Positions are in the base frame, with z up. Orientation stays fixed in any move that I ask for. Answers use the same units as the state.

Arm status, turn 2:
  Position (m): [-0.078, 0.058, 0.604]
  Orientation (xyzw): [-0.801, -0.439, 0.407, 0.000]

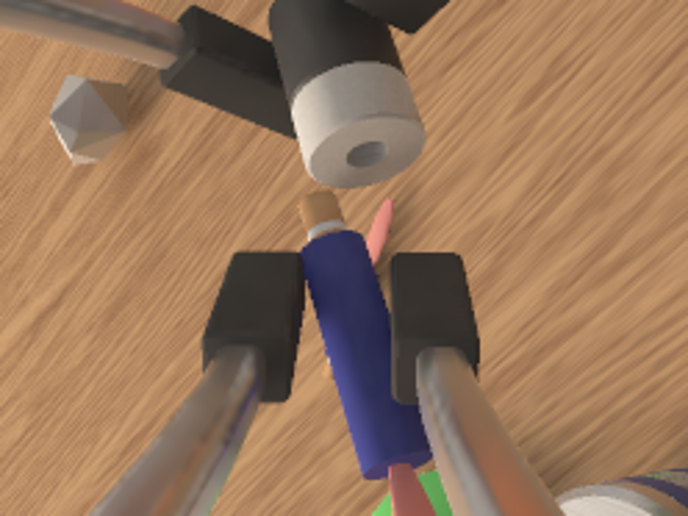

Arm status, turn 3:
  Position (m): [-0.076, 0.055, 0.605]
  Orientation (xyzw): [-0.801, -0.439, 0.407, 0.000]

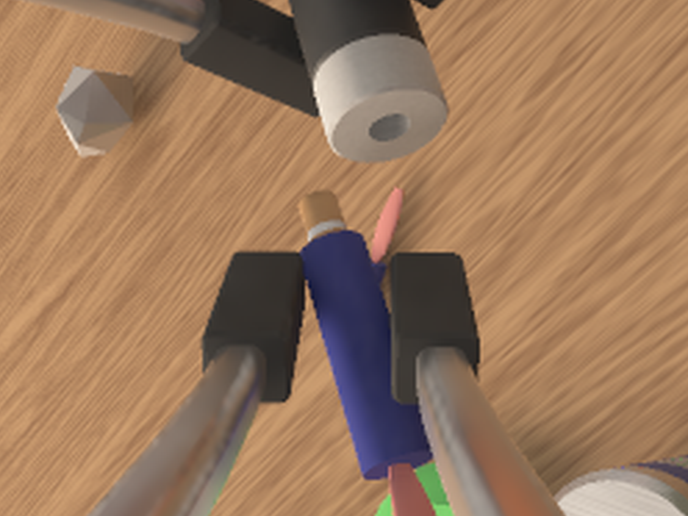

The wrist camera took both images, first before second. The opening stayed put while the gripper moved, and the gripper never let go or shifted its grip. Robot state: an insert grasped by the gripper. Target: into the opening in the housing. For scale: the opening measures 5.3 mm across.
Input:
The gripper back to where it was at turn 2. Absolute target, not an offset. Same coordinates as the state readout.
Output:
[-0.078, 0.058, 0.604]
